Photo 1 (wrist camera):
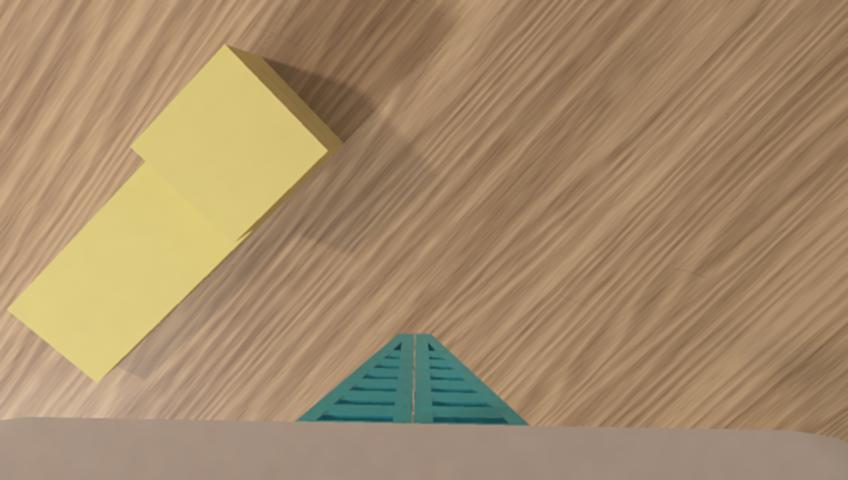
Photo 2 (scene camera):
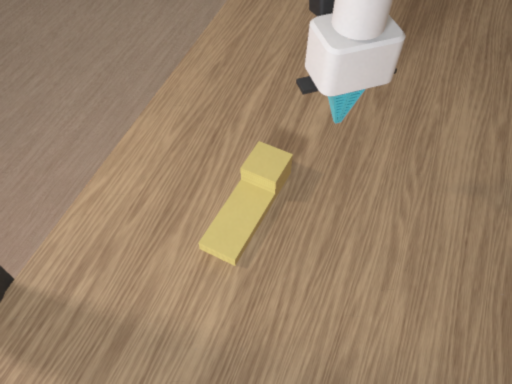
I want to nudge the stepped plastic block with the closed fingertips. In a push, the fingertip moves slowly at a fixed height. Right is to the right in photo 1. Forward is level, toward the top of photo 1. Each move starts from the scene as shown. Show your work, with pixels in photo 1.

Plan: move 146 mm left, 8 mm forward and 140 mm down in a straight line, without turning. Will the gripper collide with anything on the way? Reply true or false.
Path of the gripper's tip: [414, 344] to [113, 199]
Height above the table: 123 mm to -17 mm
After 156 mm, a finger hits the stepped plastic block at [149, 222].
Answer: true

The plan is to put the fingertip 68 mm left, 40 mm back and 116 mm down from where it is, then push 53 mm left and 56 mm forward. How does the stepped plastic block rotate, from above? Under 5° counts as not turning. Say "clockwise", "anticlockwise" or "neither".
Center of mass: [195, 202]
Path: [269, 312] to [136, 189]
Looking along the push, its line passes 18 mm left of the center of mass.
Pushing on the left turns it clockwise.
Answer: clockwise
